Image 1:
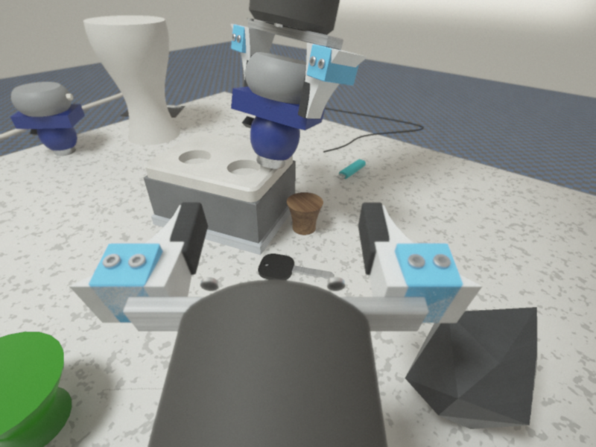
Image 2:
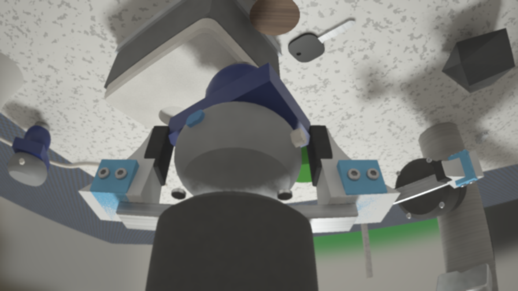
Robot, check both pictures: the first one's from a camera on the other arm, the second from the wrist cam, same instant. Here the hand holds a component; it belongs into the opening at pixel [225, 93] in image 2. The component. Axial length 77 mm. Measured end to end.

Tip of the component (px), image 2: (242, 77)
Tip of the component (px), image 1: (270, 163)

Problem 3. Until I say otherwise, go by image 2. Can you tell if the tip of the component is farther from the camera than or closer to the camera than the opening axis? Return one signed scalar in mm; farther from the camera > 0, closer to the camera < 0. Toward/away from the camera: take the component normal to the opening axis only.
-19

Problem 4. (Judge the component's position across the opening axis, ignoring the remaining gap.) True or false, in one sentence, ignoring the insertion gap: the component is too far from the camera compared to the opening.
False, it is not too far from the camera.
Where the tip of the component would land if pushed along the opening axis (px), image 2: (242, 73)
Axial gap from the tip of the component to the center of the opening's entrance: 3 mm

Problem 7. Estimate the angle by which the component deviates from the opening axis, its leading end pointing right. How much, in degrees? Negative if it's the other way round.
1

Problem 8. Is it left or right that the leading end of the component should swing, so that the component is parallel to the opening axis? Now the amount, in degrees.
1° left
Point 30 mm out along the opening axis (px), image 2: (223, 132)
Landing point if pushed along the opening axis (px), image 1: (270, 166)
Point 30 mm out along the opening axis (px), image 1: (240, 131)
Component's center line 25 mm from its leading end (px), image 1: (275, 132)

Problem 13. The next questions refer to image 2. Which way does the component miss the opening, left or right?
right

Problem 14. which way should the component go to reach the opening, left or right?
left
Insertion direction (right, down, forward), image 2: [-0.01, -0.87, 0.49]

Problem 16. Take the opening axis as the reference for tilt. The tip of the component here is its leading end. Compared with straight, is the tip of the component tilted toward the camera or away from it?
The tip is tilted 13° away from the camera.

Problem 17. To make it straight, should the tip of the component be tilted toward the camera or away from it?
The tip should be tilted 13° toward the camera.
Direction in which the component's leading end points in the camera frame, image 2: [0.00, -0.74, 0.67]
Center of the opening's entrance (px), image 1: (243, 167)
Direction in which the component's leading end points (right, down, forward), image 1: [-0.20, 0.85, 0.49]
